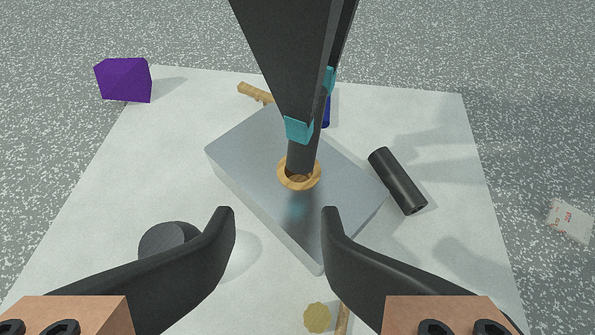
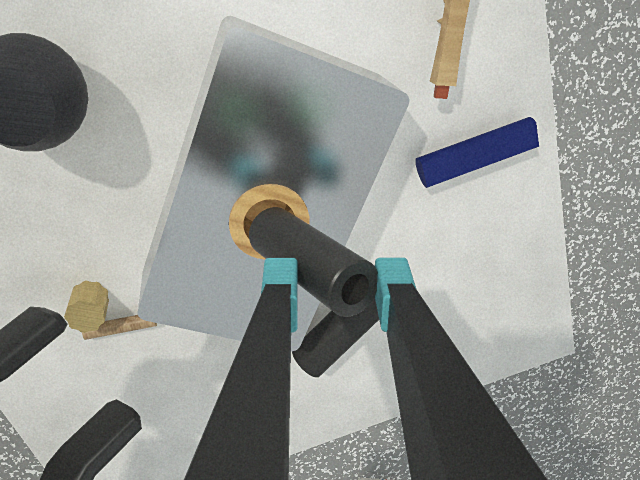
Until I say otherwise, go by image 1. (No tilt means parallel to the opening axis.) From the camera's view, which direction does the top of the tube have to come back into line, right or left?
Left

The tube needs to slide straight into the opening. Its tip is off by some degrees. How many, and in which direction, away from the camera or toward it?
21 degrees, toward the camera.

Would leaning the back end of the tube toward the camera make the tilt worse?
No
